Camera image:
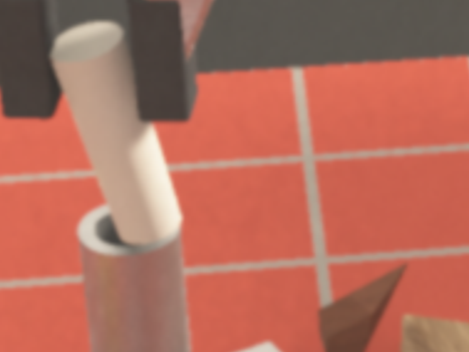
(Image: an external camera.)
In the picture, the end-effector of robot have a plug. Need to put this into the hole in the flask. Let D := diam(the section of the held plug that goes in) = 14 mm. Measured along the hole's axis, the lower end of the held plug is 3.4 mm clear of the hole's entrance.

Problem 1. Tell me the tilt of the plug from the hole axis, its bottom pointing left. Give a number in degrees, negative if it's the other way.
-12

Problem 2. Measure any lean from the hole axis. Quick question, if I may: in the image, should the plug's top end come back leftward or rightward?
It should come back 12° rightward.

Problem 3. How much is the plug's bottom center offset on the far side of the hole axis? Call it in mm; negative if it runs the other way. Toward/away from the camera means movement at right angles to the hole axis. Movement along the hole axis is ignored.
-5.4

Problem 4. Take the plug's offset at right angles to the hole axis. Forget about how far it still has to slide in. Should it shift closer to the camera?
No
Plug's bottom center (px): (150, 225)
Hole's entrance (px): (129, 227)
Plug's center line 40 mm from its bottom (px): (91, 58)
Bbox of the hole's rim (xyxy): [93, 208, 164, 246]
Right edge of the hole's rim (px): (164, 224)
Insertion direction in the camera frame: [-0.01, 0.83, 0.55]
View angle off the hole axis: 57°
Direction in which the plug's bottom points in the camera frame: [0.19, 0.81, 0.55]
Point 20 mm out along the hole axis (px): (121, 144)
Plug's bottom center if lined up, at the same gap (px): (127, 213)
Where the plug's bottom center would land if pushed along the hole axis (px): (151, 239)
